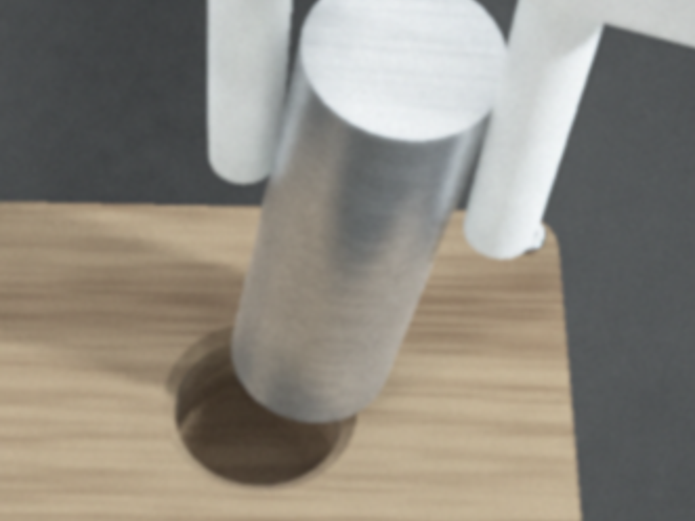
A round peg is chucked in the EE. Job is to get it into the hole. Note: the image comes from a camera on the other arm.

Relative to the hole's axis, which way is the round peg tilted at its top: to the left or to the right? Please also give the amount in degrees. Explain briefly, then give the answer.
Lower end at (310, 351)
50 mm back along its center line: (369, 166)
If it were straight, that would be at (339, 156)
The difference has a component of 31.1 px to the right
At about 7.29 px/mm, that's 31.1 / 7.29 = 4.3 mm
Its top leans asin(4.3 / 50) = 5° that way, so its lower end points to the left
Answer: right, 5 degrees

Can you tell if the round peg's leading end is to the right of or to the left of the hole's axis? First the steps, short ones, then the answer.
Lower end at (310, 351), hole at (259, 405)
Gap along the axis ≈ 3.7 mm
Pushed straight in, it lands at (309, 363)
Its miss has a component of 44.1 px to the right
Scale that way ≈ 6.08 px/mm
Offset = 44.1 / 6.08 = 7.3 mm
Answer: right

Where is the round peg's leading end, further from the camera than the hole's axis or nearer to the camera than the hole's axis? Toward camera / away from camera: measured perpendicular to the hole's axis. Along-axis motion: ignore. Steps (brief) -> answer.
Lower end at (310, 351), hole at (259, 405)
Gap along the axis ≈ 3.7 mm
Pushed straight in, it lands at (309, 363)
Its miss has a component of 46.7 px further from the camera
Scale that way ≈ 5.21 px/mm
Offset = 46.7 / 5.21 = 9.0 mm
Answer: further

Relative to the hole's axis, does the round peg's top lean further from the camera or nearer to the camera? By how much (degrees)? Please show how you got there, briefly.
Lower end at (310, 351)
50 mm back along its center line: (369, 166)
If it were straight, that would be at (339, 156)
The difference has a component of 5.7 px nearer to the camera
At about 5.83 px/mm, that's 5.7 / 5.83 = 1.0 mm
Its top leans asin(1.0 / 50) = 1° that way, so its lower end points further from the camera
Answer: nearer, 1 degree

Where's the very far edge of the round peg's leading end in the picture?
(318, 284)

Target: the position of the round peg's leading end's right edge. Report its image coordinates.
(389, 364)

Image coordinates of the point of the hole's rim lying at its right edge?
(344, 414)

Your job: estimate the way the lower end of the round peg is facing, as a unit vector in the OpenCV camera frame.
[-0.06, 0.40, 0.91]

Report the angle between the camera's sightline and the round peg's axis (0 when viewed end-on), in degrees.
32 degrees
